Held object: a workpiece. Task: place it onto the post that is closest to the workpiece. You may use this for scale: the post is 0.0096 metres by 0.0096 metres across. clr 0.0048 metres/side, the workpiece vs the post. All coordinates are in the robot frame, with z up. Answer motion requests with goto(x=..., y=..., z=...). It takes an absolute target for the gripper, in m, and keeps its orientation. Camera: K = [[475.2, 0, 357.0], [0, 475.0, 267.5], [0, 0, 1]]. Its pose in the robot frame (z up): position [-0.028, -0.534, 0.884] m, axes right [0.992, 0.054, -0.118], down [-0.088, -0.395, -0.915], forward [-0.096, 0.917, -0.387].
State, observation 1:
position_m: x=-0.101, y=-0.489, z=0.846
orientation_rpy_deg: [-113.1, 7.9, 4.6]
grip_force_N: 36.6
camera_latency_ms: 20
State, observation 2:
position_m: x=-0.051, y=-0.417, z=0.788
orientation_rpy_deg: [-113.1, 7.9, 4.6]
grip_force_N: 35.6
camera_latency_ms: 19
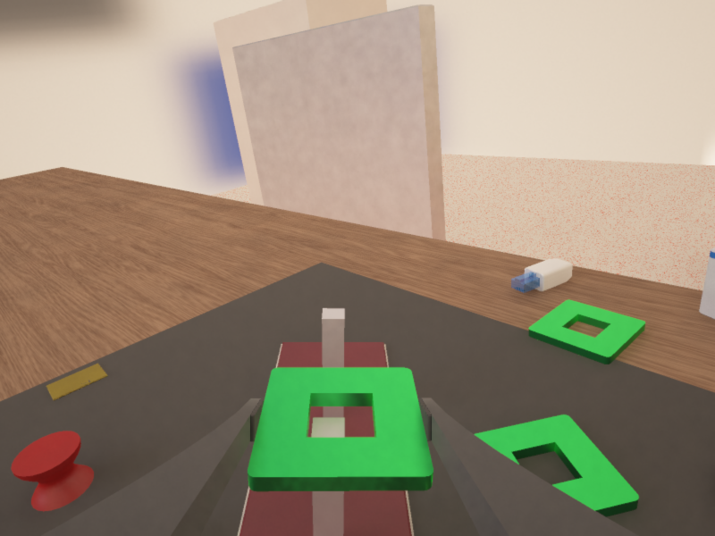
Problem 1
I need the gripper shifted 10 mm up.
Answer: goto(x=-0.051, y=-0.417, z=0.798)
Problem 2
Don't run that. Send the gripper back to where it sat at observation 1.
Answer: goto(x=-0.101, y=-0.489, z=0.846)
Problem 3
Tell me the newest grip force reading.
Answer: 35.6 N
